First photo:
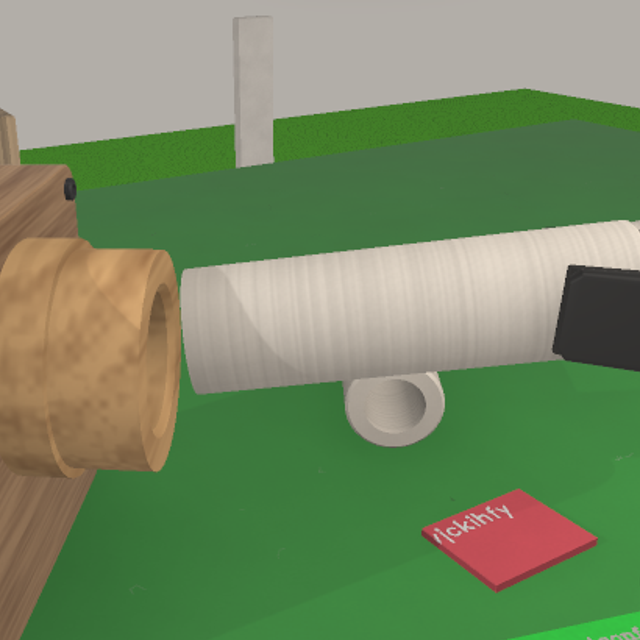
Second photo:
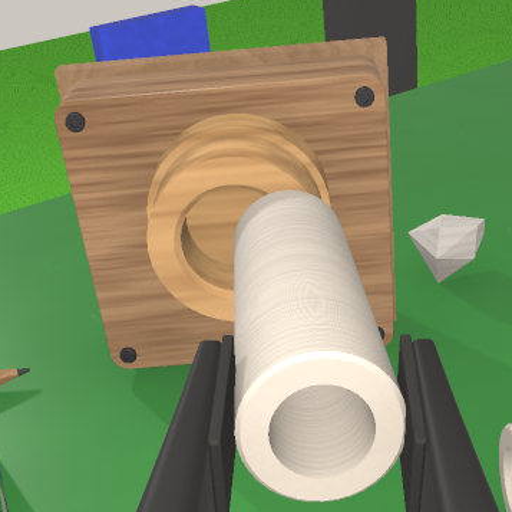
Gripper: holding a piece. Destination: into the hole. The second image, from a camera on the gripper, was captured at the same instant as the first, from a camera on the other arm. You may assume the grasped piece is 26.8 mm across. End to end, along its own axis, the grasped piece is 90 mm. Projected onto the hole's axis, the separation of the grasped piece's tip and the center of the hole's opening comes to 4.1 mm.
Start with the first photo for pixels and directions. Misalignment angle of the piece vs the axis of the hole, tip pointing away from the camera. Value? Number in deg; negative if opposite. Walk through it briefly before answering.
If it were straight, the piece would be seen about 81° from end-on
It's seen about 82° from end-on
Its rear end leans 82 - 81 = 1° further from the camera, so its tip points nearer to the camera
=> -1
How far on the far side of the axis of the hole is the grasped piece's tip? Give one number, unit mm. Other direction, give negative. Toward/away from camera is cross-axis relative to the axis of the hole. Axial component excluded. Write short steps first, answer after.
The first photo: tip at (192, 331), hole at (162, 360)
The second photo: tip at (289, 244), hole at (236, 244)
Let g be the gap along the axis, d the offset away from the first photo's camera, and s the offset downward in the first photo
s ≈ -6.1 mm
In the first photo it looks 6.2 mm out along the axis: 0.98 g + 0.19 d = 6.2
In the second photo it looks 12.6 mm across the axis (right is positive): 0.98 d - 0.22 s = 12.6
Solving: g = 4.1 mm, d = 11.5 mm
=> +11.5
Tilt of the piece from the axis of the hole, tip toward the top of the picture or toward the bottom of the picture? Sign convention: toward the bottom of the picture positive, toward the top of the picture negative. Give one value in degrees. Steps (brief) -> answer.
Tip at (192, 331)
50 mm back along its center line: (430, 306)
If it were straight, that would be at (432, 337)
The difference has a component of 30.9 px toward the top of the picture
At about 4.85 px/mm, that's 30.9 / 4.85 = 6.4 mm
Its rear end leans asin(6.4 / 50) = 7° that way, so its tip points toward the bottom of the picture
=> +7
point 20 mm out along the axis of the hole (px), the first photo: (261, 363)
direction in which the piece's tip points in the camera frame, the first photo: [-0.99, 0.10, 0.11]
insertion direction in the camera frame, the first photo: [-0.99, -0.03, 0.12]
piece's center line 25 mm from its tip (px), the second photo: (295, 280)
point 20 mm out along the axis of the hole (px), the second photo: (233, 281)
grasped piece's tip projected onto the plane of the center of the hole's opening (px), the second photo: (289, 236)
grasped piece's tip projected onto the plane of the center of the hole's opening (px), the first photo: (173, 331)
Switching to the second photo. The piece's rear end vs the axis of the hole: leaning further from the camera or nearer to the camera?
nearer
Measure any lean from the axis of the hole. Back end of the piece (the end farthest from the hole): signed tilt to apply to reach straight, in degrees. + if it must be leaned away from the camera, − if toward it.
7°
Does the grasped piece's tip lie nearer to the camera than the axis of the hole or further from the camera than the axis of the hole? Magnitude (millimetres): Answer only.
2.6 mm nearer
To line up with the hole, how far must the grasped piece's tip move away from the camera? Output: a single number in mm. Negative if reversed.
+2.6
